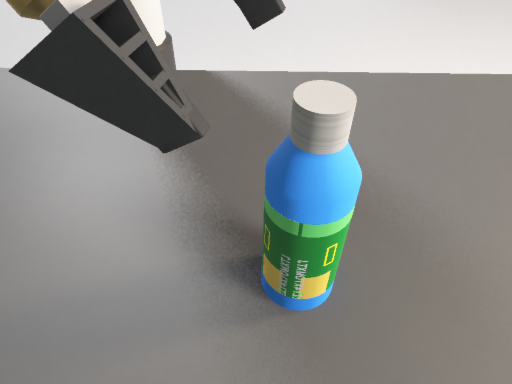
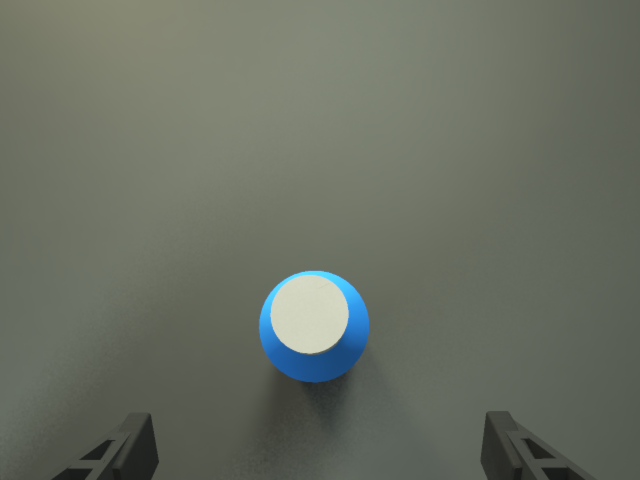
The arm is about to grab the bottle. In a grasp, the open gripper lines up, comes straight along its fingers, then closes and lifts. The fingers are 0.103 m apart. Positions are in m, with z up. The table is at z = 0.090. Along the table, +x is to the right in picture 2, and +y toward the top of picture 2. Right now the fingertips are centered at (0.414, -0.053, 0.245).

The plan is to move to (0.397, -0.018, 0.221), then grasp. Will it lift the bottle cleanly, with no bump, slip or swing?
Yes

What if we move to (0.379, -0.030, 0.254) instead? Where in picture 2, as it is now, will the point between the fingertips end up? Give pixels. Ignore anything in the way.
(203, 359)

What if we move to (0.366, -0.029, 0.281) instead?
(126, 353)

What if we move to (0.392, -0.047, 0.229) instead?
(256, 411)
